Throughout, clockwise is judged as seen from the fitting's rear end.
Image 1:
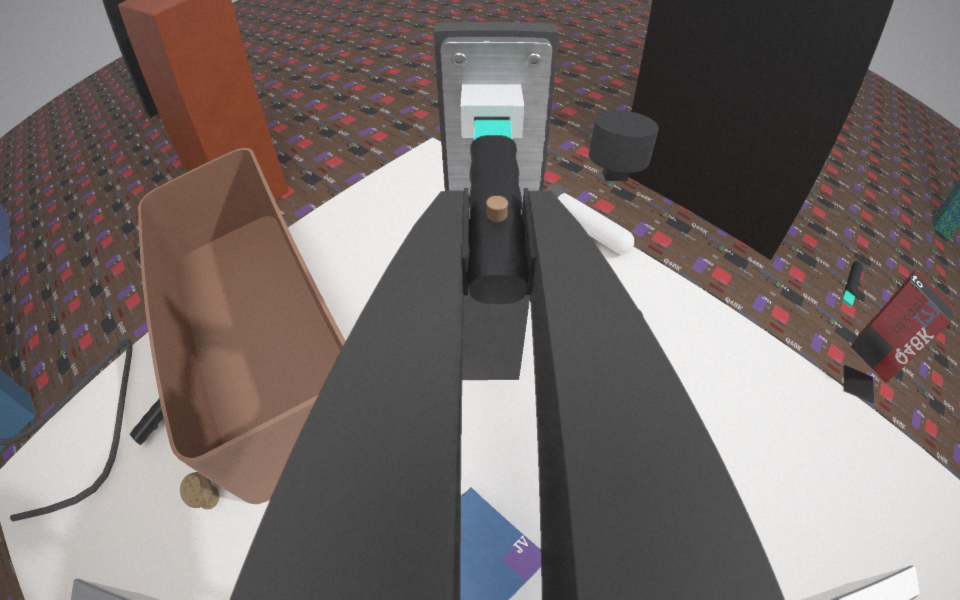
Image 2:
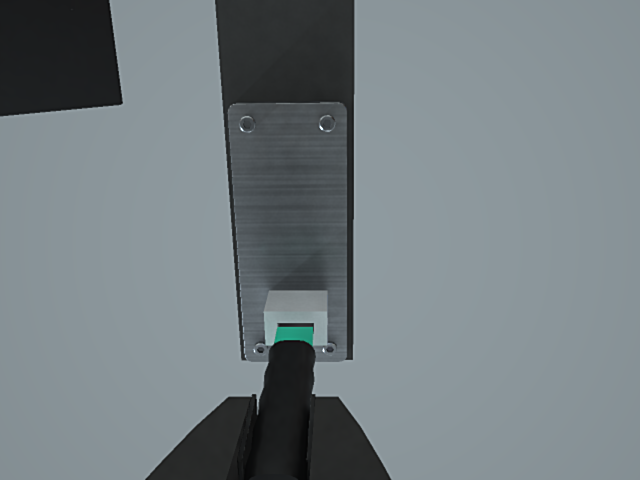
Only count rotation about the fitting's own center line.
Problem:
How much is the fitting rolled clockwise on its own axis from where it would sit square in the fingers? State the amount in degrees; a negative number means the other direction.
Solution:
0

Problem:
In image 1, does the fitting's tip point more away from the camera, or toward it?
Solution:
Away
